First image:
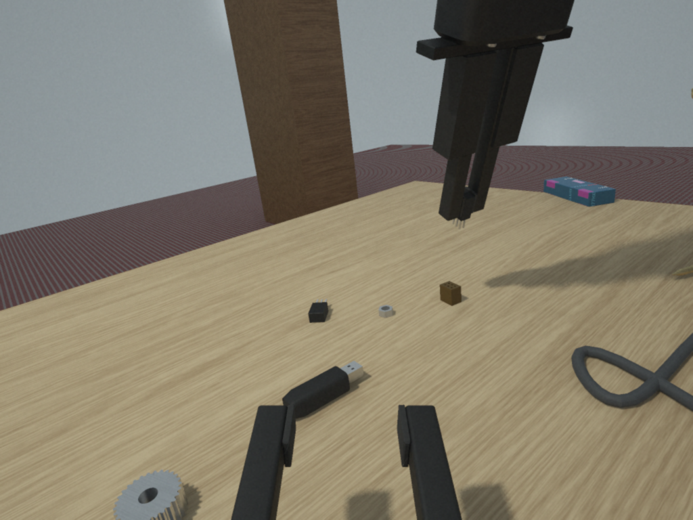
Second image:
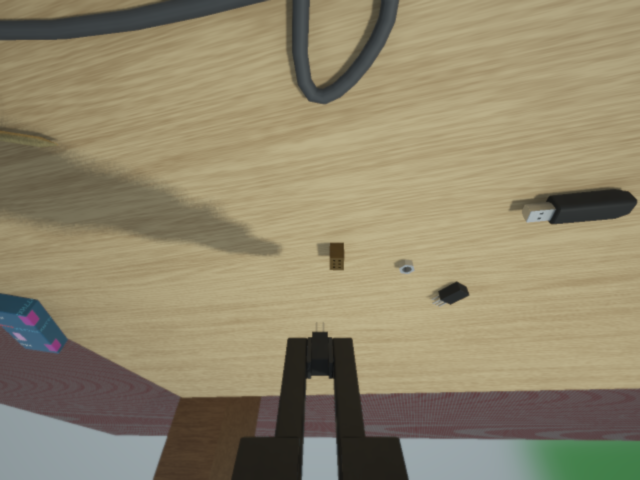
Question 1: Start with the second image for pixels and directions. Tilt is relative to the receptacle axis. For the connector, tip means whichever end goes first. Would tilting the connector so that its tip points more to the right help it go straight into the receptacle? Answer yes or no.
yes

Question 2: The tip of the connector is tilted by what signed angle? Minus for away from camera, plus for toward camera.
-21°

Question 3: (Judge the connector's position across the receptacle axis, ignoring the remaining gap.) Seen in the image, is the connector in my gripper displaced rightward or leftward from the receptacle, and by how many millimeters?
Leftward, 9 mm
